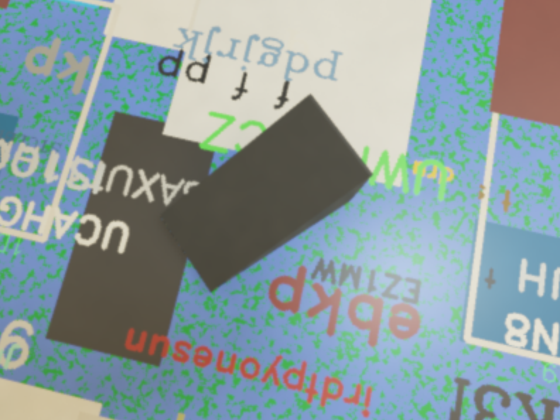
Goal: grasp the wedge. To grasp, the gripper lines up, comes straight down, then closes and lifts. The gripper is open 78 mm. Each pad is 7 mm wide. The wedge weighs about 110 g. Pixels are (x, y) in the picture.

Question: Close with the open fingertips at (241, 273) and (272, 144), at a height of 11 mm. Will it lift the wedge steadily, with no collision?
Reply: No.
